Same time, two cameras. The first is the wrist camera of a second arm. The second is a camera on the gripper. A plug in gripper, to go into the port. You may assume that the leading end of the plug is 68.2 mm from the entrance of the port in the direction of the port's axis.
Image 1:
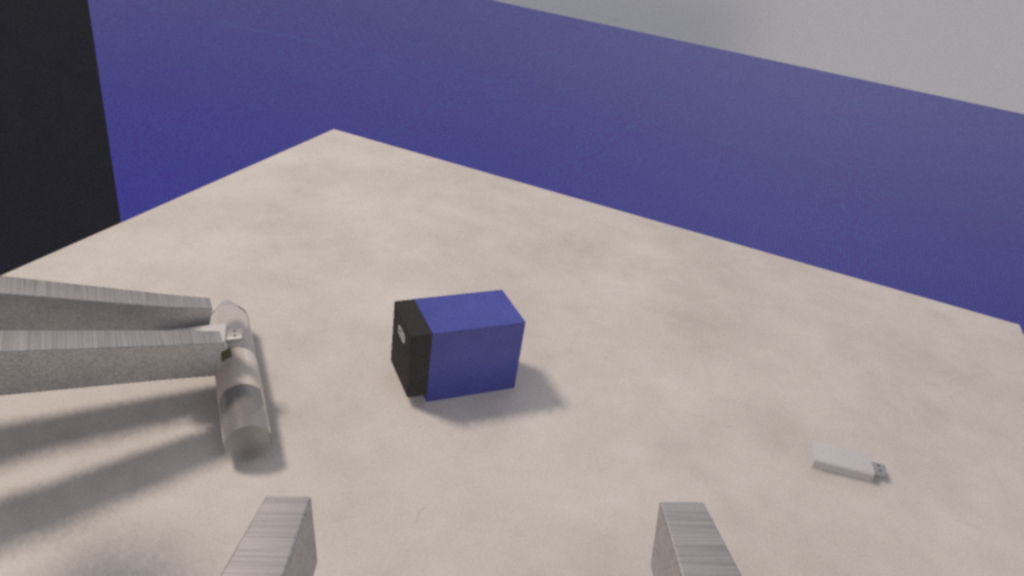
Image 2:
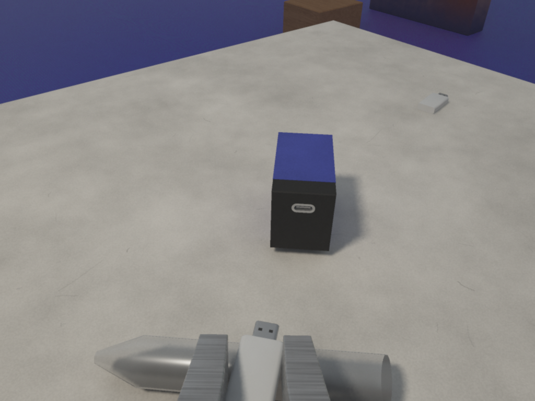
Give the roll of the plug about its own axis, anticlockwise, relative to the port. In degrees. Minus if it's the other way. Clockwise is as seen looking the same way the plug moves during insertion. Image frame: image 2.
-0.5

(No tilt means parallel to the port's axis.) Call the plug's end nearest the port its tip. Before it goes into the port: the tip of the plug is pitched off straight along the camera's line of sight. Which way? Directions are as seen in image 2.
Toward the lens

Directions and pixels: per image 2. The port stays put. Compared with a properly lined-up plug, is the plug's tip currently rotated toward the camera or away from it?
The tip is rotated 5.4° toward the camera.

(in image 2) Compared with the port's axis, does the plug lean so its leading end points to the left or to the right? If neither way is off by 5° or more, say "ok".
Right
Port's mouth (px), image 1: [401, 334]
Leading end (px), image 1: [243, 334]
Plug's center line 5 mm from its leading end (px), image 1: [231, 336]
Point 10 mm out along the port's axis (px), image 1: [380, 336]
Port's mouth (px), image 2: [303, 208]
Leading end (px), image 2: [267, 323]
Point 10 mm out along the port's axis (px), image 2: [302, 222]
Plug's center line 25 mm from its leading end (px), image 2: [251, 394]
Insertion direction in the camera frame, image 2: [0.08, -0.60, 0.80]
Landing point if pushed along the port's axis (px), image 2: [278, 203]
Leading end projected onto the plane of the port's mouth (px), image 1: [395, 317]
